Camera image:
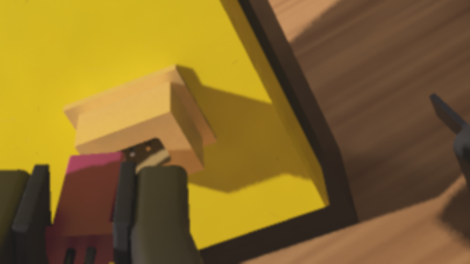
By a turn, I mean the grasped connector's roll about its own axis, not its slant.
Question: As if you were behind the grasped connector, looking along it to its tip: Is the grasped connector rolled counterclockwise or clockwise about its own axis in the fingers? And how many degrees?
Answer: Counterclockwise, 8°

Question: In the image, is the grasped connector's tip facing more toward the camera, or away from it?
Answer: Away
